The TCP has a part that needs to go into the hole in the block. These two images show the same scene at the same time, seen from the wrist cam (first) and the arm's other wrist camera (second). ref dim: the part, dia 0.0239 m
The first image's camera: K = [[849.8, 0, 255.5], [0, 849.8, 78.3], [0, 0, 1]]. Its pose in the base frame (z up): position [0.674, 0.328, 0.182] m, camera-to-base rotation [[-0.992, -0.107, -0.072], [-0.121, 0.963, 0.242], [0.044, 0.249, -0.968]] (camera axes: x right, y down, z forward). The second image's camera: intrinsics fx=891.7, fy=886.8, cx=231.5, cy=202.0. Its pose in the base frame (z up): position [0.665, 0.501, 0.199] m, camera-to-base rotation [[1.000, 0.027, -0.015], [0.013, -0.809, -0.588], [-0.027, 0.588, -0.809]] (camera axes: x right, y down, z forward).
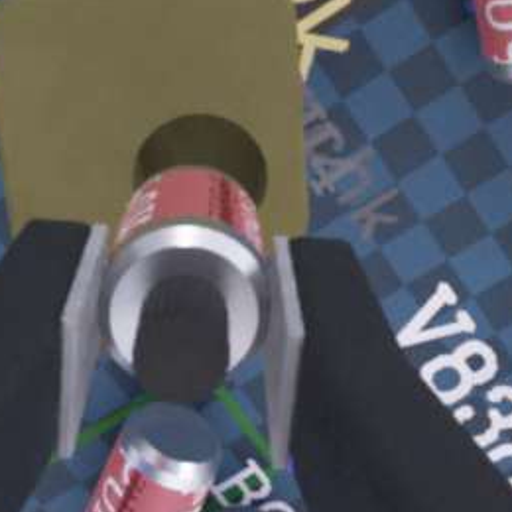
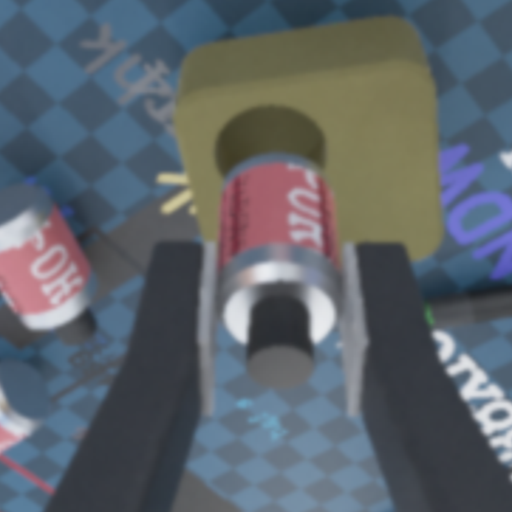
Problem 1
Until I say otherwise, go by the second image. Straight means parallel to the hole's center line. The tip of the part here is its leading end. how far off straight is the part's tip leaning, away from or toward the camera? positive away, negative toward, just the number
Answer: -5°
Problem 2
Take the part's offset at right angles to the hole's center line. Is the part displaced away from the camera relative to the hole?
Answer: No
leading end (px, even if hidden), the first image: [191, 227]
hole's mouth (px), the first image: [200, 178]
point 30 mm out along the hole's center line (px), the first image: [196, 245]
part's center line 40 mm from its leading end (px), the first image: [183, 330]
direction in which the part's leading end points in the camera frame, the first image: [-0.05, -0.16, 0.99]
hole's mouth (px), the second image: [270, 154]
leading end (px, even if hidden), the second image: [276, 191]
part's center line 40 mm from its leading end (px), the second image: [279, 334]
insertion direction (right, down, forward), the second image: [0.03, -0.59, 0.81]
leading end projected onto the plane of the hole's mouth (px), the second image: [275, 146]
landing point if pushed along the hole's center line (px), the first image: [193, 188]
